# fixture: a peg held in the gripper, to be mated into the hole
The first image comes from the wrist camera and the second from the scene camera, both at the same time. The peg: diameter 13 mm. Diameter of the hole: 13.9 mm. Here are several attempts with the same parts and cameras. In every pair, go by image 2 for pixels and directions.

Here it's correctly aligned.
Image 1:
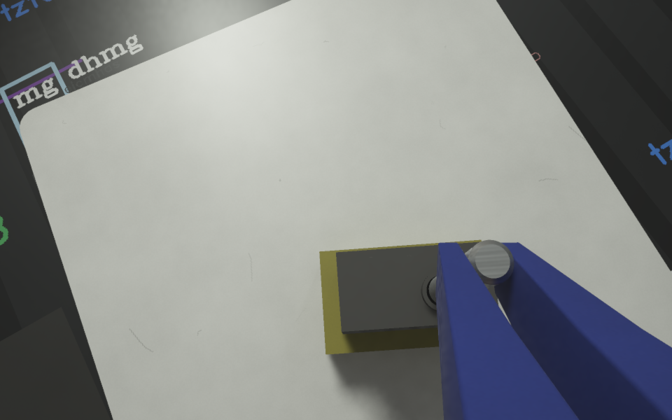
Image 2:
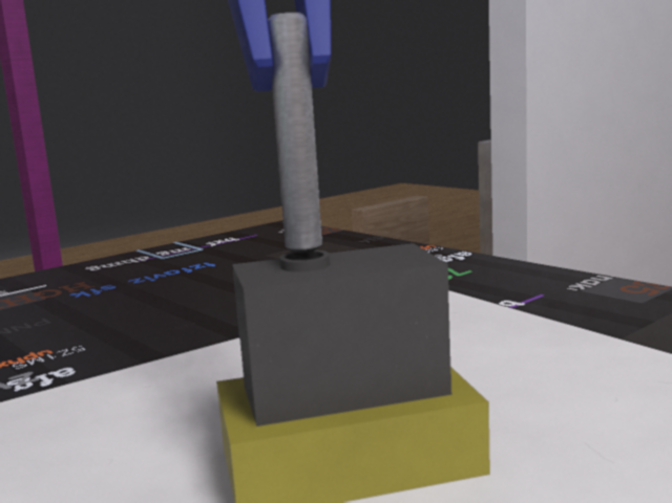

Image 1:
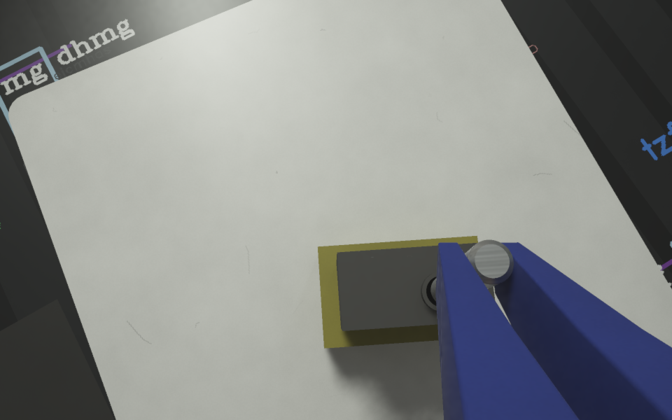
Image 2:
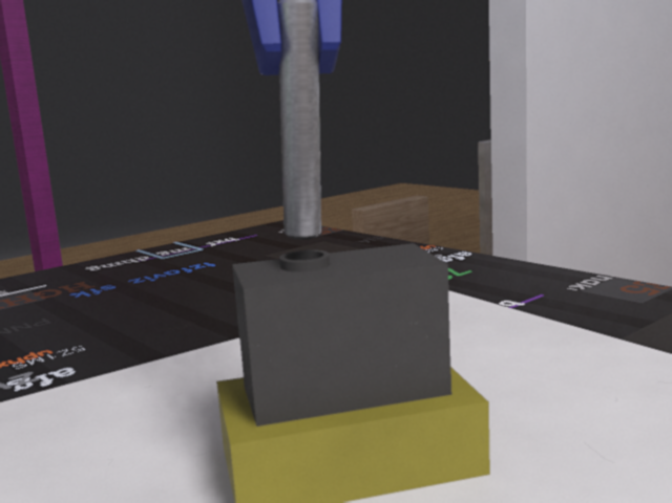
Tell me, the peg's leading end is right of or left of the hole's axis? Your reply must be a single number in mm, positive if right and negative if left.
0

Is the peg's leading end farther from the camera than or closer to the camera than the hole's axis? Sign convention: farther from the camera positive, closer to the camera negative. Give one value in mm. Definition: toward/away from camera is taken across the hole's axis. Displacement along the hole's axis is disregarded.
0
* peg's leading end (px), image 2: [302, 236]
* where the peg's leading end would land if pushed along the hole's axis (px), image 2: [304, 255]
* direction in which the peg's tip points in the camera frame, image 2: [0.01, 0.96, 0.28]
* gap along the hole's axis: 7 mm

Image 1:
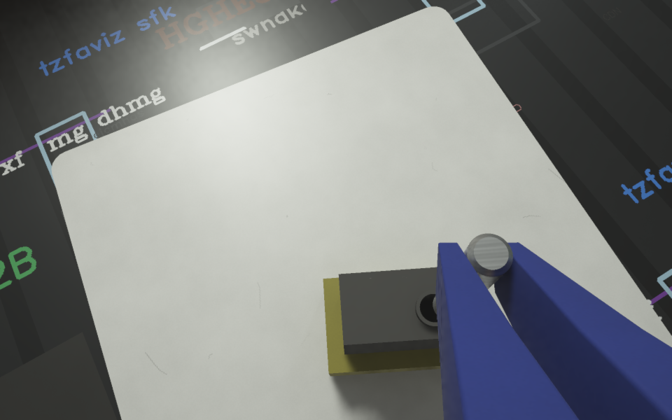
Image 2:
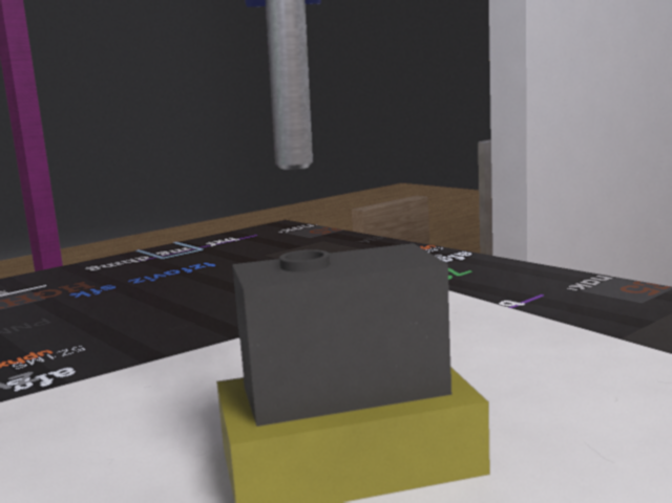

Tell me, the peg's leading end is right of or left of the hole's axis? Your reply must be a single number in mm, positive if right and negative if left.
-1

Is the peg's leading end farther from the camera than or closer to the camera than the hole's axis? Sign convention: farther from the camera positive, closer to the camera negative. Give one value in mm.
5
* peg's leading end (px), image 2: [294, 167]
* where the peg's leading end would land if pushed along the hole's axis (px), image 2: [300, 253]
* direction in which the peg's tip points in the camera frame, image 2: [0.04, 0.97, 0.23]
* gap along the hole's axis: 31 mm

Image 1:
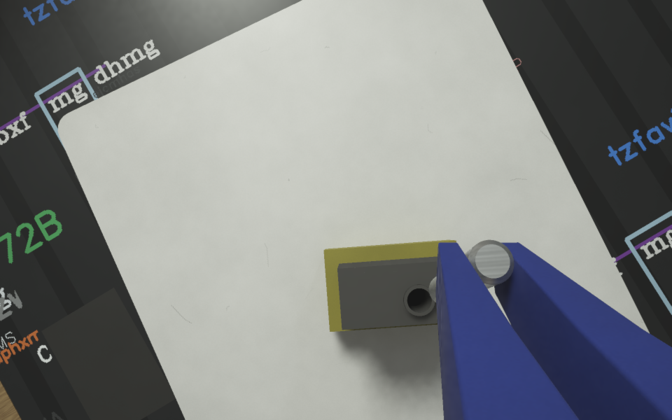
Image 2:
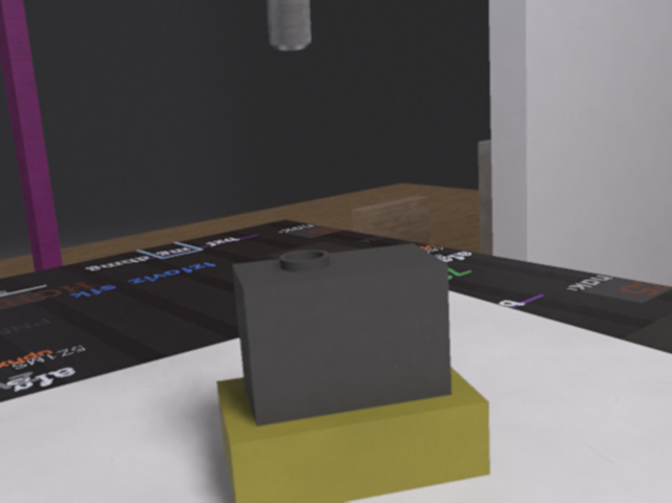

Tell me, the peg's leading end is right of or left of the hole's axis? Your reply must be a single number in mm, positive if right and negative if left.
0

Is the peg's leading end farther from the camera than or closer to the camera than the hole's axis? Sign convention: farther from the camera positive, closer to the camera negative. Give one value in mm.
-14
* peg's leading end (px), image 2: [290, 47]
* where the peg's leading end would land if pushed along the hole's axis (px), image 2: [306, 265]
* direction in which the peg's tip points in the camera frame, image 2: [0.03, 0.90, 0.43]
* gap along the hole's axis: 71 mm
